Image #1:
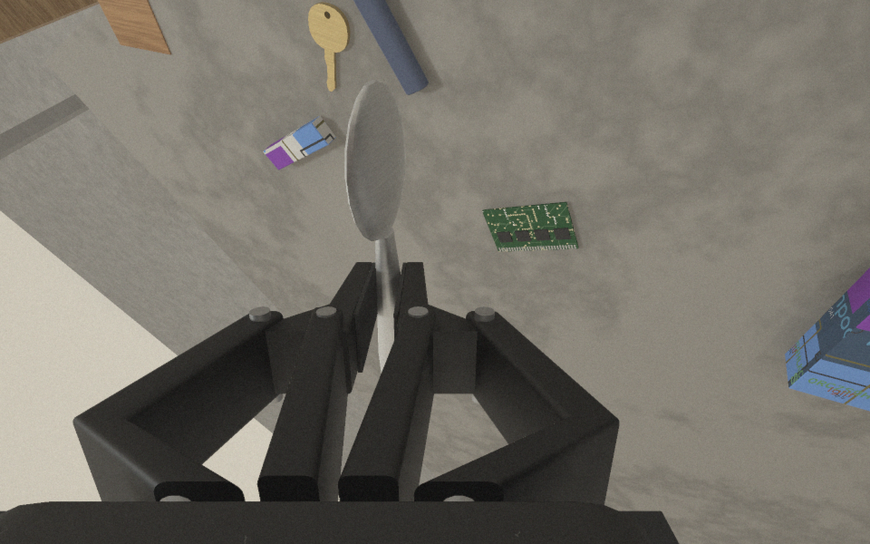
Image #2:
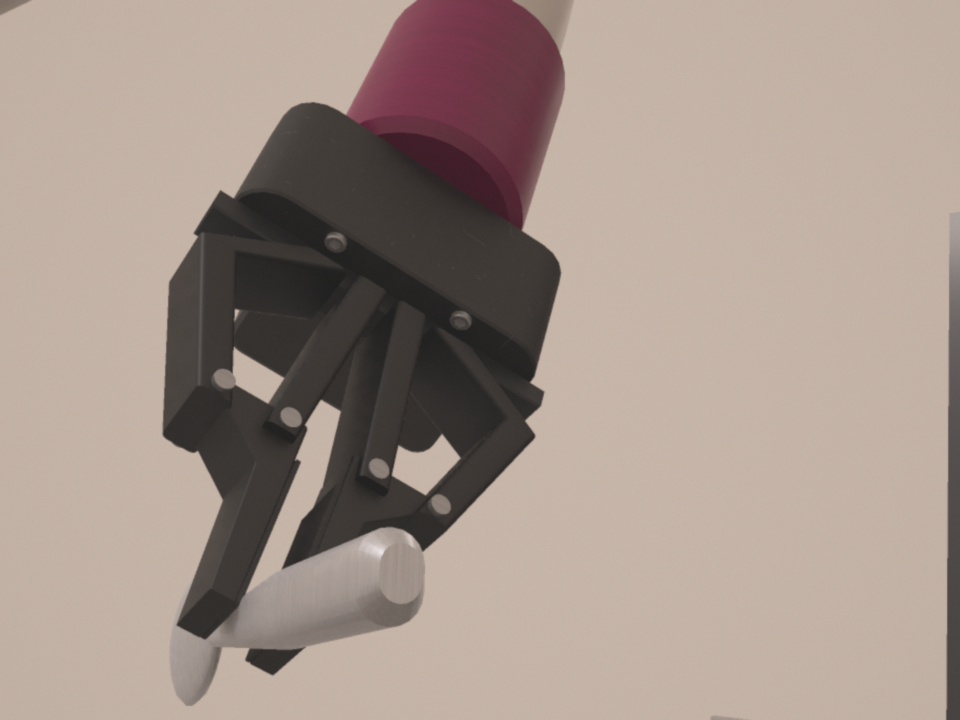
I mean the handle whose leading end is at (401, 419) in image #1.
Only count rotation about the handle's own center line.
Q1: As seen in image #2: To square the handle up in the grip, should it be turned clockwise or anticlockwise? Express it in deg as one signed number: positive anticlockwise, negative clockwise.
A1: -24
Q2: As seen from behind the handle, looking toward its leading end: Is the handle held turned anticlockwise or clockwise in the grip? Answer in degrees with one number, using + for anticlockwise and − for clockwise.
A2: -24
